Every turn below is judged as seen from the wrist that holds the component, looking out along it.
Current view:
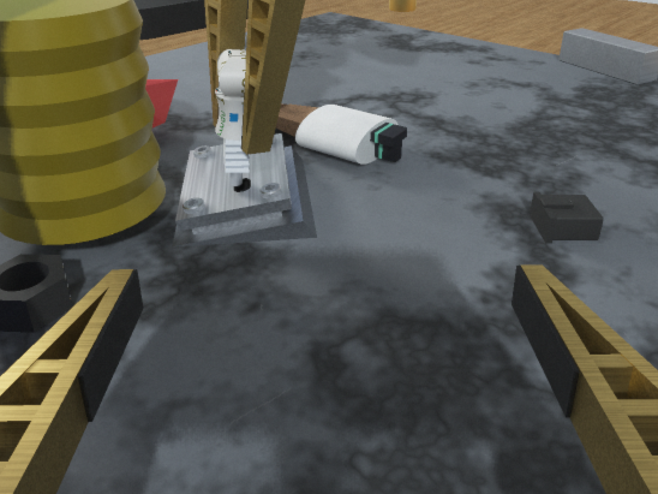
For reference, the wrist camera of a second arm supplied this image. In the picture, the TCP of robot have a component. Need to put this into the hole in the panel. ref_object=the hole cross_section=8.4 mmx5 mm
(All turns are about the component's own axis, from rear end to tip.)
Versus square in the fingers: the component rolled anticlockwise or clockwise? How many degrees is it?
clockwise, 21 degrees
